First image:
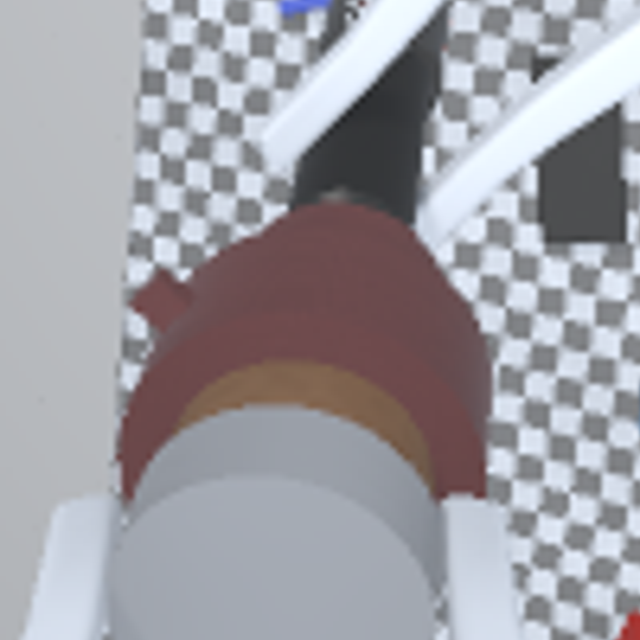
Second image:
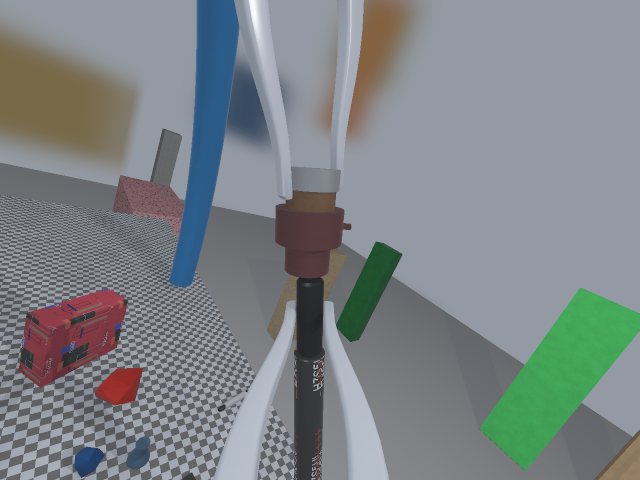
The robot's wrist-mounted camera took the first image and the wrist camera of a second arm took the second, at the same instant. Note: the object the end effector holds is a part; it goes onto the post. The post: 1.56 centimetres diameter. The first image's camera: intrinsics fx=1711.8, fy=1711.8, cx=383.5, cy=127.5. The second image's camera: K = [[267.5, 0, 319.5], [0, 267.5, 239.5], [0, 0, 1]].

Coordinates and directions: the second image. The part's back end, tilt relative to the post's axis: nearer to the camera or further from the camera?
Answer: nearer
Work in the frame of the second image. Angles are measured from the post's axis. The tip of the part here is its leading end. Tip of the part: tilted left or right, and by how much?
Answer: Left by 3°
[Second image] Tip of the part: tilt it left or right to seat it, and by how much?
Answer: Right by 3°
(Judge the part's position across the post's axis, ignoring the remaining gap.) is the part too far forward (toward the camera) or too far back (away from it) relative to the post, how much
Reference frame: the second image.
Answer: too far back, 2.3 mm
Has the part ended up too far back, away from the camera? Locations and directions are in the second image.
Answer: Yes
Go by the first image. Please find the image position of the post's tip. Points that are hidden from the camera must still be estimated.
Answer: (344, 254)
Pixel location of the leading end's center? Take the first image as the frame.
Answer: (340, 297)
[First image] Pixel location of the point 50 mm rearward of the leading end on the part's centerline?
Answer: (277, 576)
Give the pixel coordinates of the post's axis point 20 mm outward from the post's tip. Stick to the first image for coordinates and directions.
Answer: (325, 352)
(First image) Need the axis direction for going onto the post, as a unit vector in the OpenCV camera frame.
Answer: [0.08, -0.46, 0.89]
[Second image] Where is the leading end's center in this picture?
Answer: (306, 269)
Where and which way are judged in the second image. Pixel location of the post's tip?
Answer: (310, 278)
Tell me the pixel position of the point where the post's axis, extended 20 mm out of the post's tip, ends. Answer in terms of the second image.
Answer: (310, 244)
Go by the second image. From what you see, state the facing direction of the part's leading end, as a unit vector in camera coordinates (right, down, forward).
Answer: [-0.07, 0.96, 0.27]
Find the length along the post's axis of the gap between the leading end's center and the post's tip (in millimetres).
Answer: 4.6 mm
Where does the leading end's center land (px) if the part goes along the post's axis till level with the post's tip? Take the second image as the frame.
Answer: (306, 277)
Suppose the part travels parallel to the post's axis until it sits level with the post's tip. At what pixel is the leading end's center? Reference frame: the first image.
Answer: (344, 276)
